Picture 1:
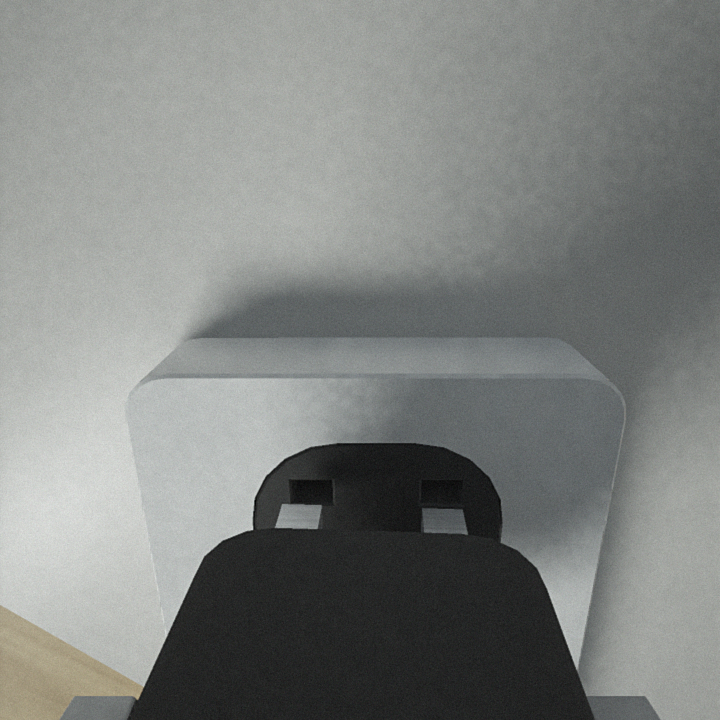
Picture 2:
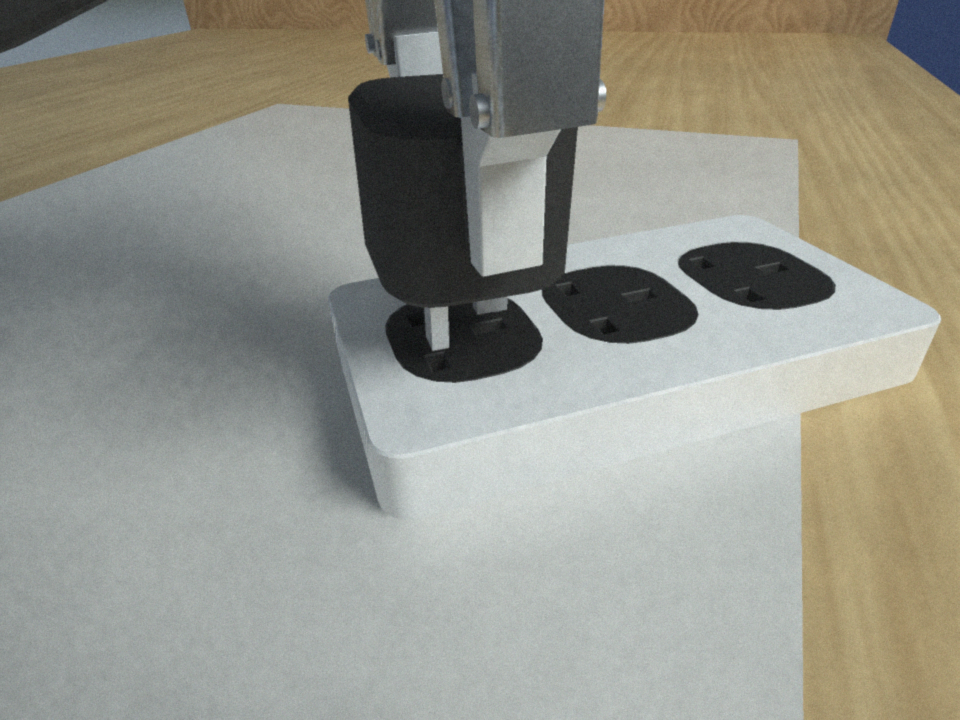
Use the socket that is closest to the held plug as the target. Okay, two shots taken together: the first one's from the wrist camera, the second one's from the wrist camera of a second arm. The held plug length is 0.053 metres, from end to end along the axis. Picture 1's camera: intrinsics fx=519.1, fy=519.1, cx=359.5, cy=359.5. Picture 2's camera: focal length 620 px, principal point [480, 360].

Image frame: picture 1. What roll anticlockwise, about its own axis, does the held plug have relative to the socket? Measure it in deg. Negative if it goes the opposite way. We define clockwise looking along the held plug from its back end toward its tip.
-1
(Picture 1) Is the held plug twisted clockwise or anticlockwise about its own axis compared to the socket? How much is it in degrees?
clockwise, 1°
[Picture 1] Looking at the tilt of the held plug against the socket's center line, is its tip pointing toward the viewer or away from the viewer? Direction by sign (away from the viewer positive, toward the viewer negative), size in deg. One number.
-1
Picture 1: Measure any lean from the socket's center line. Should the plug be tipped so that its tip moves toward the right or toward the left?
Its tip should move toward the left.
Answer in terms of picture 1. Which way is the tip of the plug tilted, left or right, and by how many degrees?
Right, 2 degrees
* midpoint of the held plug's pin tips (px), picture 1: [371, 561]
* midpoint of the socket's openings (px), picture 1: [376, 538]
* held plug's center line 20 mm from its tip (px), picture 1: [366, 674]
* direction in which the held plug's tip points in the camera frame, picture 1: [0.05, -0.37, 0.93]
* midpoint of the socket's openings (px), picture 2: [462, 331]
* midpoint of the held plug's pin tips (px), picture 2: [462, 314]
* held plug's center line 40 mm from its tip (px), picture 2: [459, 158]
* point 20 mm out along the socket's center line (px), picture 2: [458, 262]
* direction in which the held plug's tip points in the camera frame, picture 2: [0.00, 0.81, 0.58]
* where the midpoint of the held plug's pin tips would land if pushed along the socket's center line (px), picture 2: [463, 333]
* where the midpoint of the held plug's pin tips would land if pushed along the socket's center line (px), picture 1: [371, 538]
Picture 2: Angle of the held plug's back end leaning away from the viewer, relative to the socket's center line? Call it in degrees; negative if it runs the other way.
-1
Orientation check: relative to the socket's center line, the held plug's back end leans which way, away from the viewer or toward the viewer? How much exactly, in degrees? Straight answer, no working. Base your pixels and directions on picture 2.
toward, 1°
